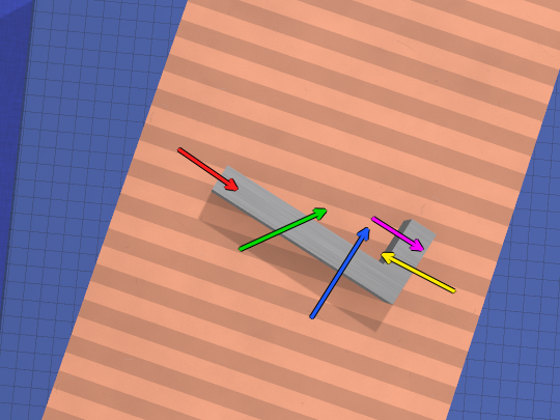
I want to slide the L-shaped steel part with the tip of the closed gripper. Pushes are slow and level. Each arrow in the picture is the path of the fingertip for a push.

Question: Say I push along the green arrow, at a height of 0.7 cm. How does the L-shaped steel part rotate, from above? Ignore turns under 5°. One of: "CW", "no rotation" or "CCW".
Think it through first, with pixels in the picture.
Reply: The push goes from (240, 249) to (324, 210).
In the picture, it goes mostly right.
The center of mass is at (327, 237).
The push's line passes above the center of mass.
Pushing right, above the center of mass, turns it clockwise.
Answer: CW
